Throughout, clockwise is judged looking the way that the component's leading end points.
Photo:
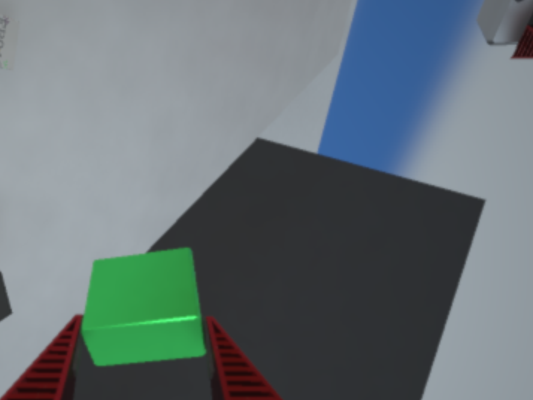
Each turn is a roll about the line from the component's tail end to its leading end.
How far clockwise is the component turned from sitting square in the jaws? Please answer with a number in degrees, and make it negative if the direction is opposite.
-11
